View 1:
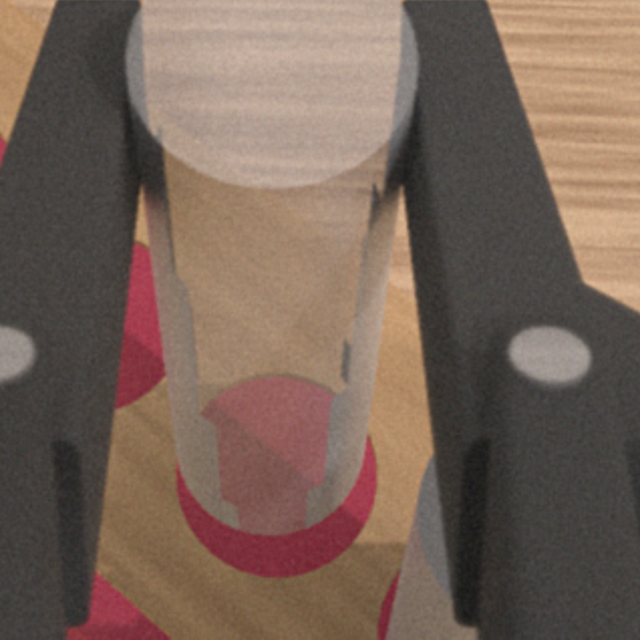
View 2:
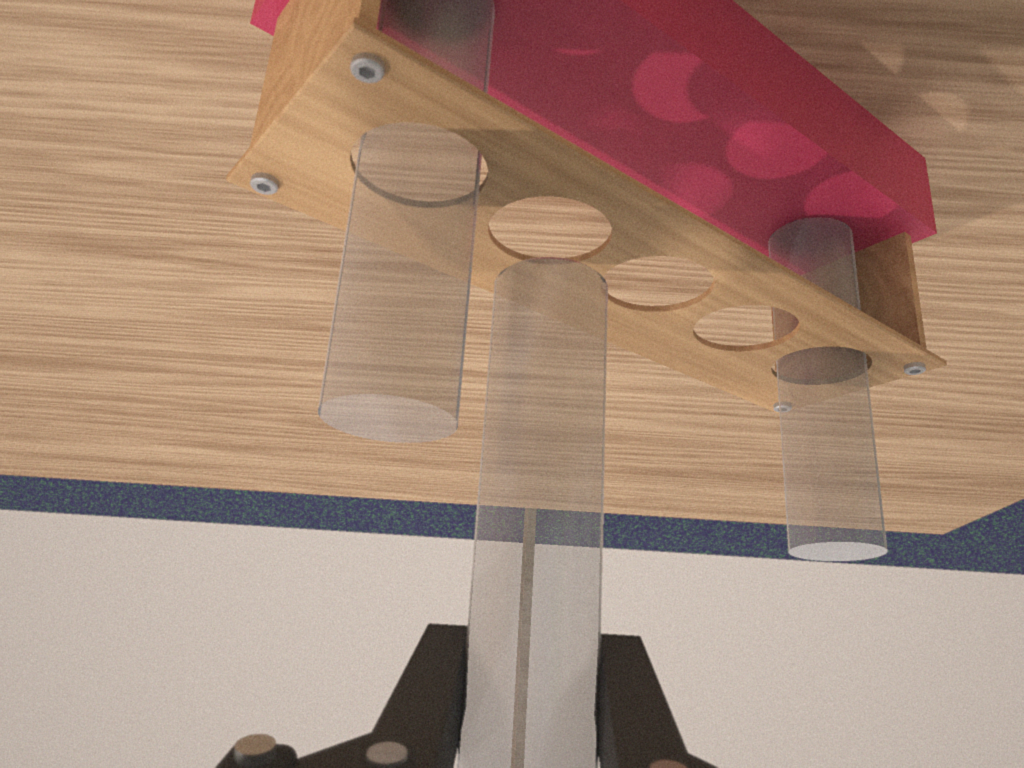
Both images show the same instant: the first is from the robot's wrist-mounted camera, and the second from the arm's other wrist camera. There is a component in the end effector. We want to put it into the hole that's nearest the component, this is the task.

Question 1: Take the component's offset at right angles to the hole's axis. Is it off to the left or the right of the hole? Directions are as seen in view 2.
right
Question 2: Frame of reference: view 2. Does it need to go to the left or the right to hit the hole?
left
